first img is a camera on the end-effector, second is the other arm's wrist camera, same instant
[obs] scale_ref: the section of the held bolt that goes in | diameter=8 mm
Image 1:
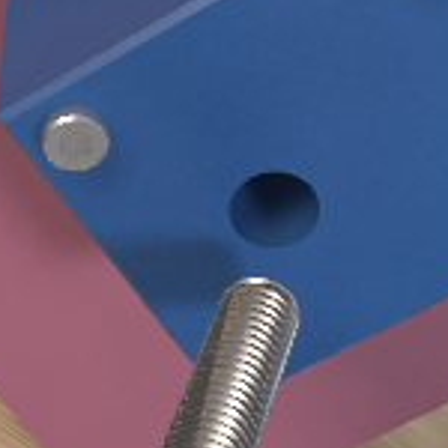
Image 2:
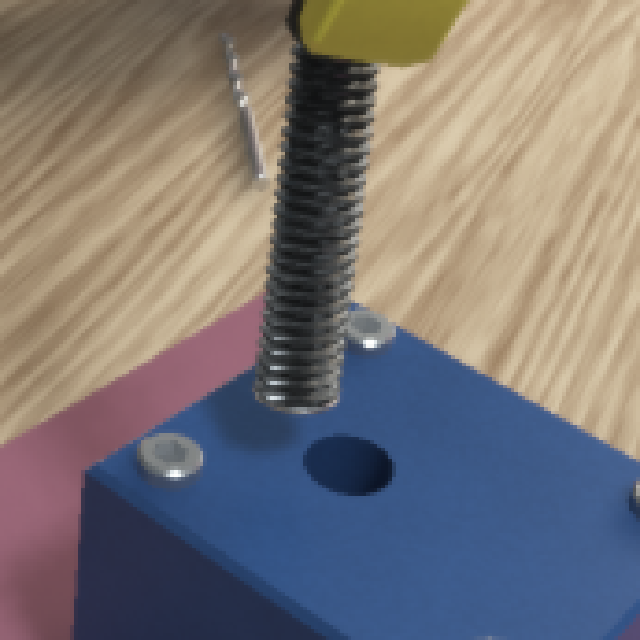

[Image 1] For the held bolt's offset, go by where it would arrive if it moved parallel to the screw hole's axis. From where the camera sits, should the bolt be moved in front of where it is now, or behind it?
in front
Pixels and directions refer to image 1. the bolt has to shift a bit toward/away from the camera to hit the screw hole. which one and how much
toward, 5.9 mm
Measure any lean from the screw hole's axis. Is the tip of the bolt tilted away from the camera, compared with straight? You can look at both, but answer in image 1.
Yes
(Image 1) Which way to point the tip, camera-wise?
Toward the camera.
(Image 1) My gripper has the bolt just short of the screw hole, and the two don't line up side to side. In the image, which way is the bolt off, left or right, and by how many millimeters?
Left, 1.6 mm
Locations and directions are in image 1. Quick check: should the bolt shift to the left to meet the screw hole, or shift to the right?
It should shift to the right.
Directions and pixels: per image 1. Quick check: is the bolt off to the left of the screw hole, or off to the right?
It's off to the left.
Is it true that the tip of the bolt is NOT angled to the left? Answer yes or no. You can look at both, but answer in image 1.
yes
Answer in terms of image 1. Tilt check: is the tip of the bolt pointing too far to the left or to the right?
right
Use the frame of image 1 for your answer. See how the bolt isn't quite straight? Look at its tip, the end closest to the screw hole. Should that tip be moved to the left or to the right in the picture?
Left
